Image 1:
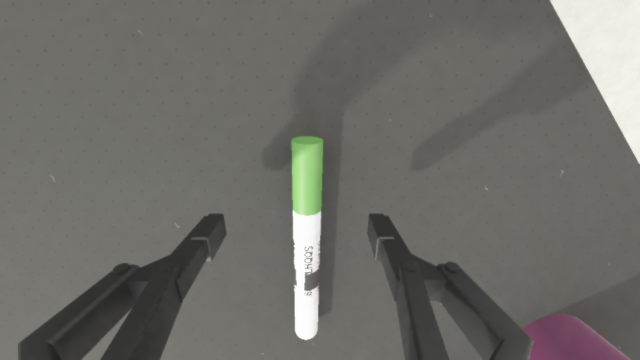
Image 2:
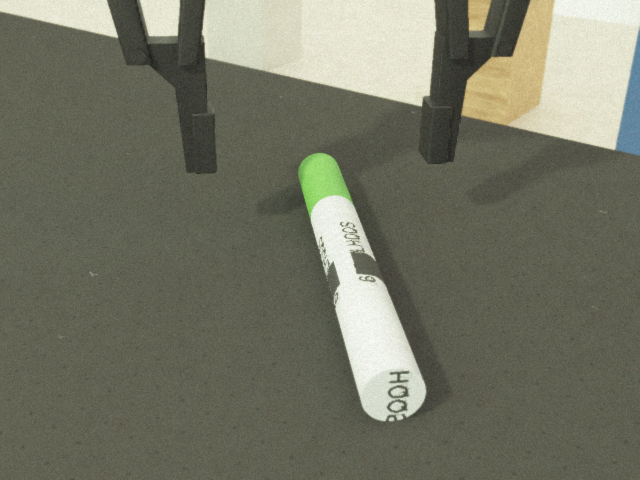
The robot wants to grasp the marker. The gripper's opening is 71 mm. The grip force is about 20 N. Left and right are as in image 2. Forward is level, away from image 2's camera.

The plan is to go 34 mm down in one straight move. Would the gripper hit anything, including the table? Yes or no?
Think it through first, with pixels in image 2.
Path of the gripper's tip: (321, 161) to (319, 249)
Height above the table: 28 mm to -6 mm
After 28 mm, a finger hits the table at (201, 233).
Answer: Yes
